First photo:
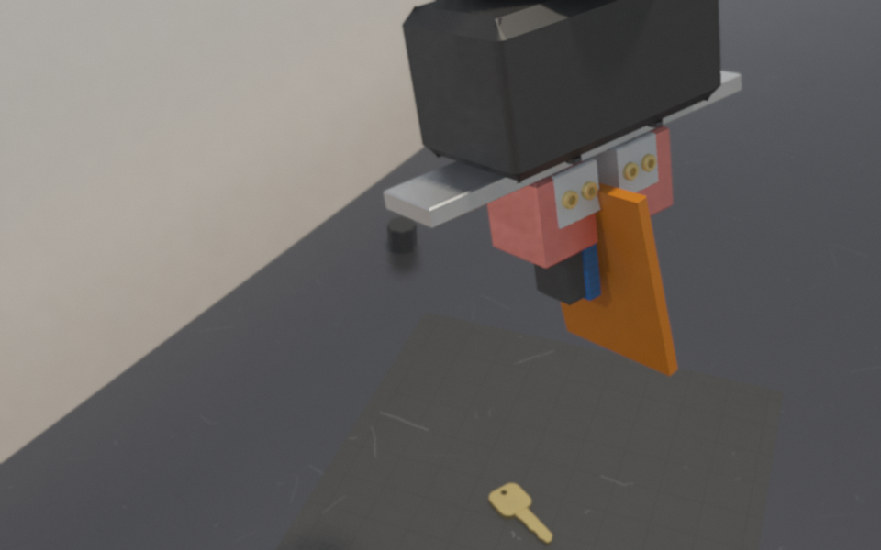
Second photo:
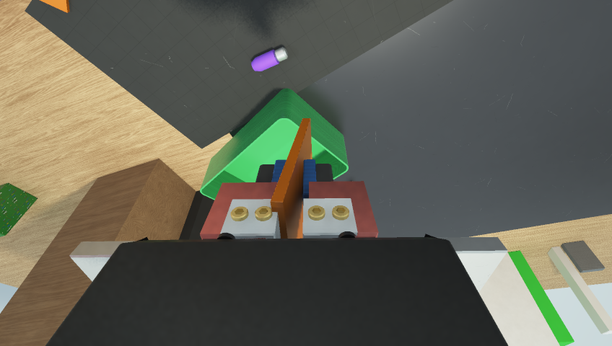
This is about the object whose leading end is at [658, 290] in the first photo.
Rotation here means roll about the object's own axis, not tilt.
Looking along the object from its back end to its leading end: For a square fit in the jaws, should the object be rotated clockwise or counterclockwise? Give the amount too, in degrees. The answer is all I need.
counterclockwise, 8°
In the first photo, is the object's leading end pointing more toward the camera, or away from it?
toward
